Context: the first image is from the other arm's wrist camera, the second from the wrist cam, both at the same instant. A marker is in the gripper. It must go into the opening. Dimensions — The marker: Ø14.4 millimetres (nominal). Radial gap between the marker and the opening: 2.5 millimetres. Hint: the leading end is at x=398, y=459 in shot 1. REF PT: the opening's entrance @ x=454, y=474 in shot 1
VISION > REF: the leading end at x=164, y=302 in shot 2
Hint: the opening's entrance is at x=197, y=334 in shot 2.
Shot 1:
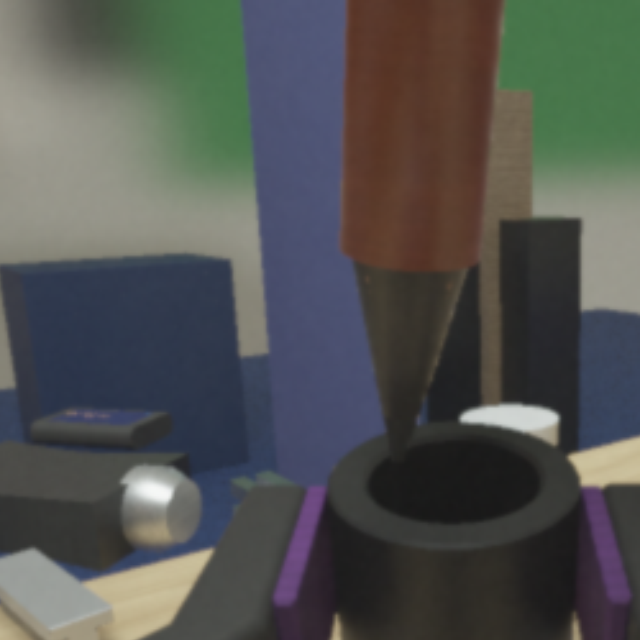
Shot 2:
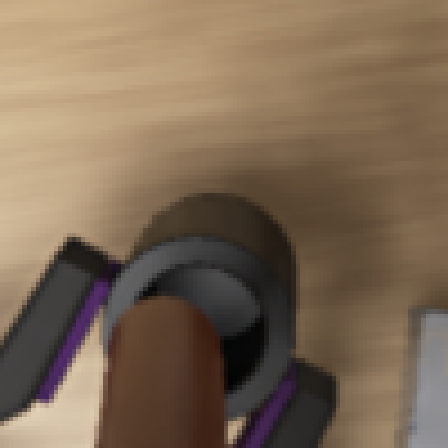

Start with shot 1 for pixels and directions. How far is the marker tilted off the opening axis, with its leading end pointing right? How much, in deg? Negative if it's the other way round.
-5
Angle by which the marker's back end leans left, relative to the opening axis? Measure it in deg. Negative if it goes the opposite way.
-5
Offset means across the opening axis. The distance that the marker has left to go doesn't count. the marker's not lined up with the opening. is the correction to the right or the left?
to the right
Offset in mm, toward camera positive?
-2.3 mm
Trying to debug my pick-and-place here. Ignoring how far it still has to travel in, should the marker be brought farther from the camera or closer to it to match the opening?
Closer
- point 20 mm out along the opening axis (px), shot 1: x=451, y=303
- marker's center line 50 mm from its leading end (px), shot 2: x=162, y=418
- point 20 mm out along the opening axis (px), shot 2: x=187, y=369
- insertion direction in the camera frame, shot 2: [0.08, -0.36, 0.93]
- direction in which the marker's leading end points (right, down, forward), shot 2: [-0.01, -0.40, 0.92]
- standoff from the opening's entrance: 0.9 mm
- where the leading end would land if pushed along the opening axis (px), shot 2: x=164, y=301
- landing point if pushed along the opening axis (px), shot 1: x=398, y=466
